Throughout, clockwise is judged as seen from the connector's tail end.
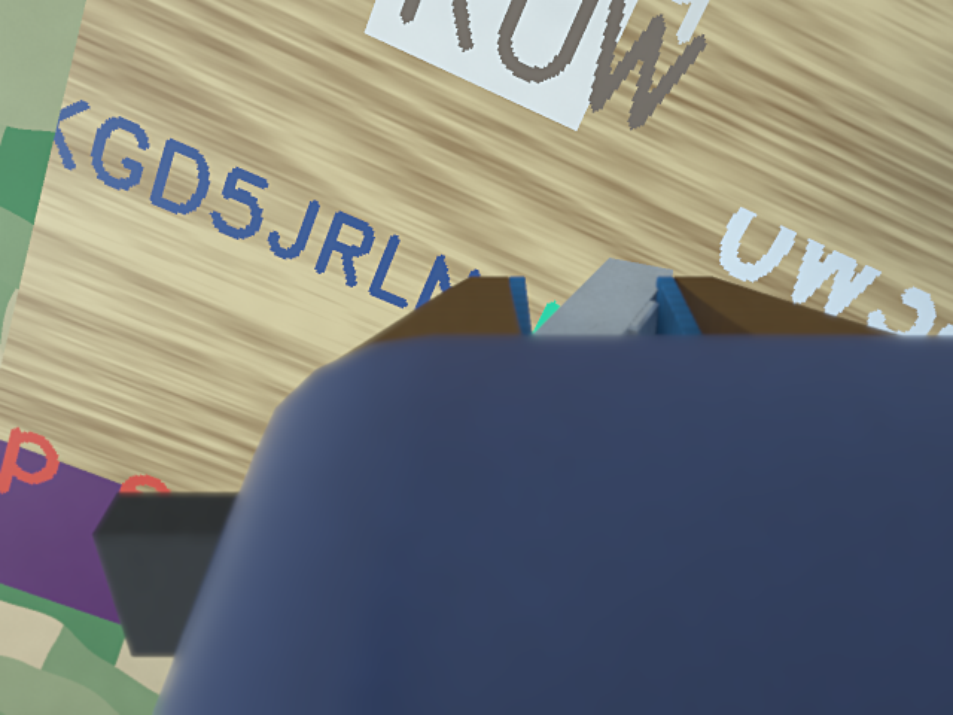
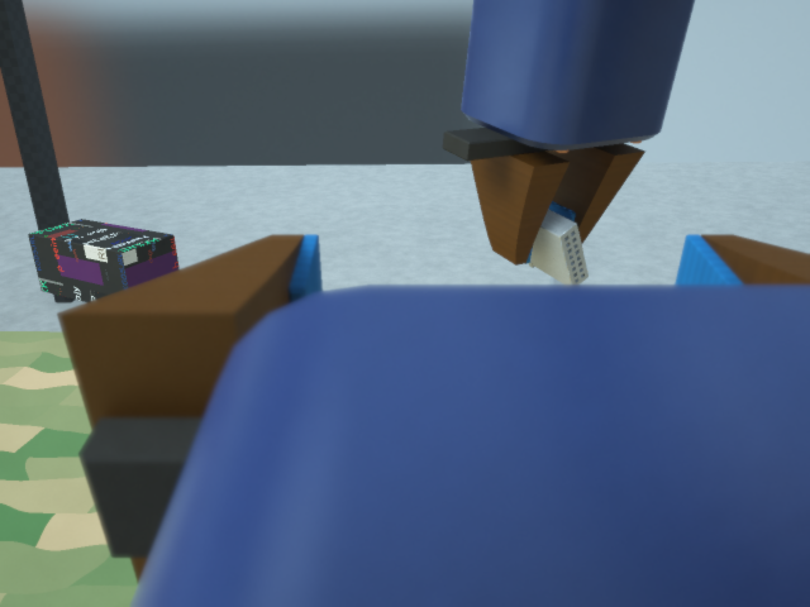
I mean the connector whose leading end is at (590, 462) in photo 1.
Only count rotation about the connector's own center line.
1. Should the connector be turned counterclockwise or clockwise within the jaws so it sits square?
Counterclockwise
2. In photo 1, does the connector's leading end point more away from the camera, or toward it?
Away
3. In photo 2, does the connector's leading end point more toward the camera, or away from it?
Toward
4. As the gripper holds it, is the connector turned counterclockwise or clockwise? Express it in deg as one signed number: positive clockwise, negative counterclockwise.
+28
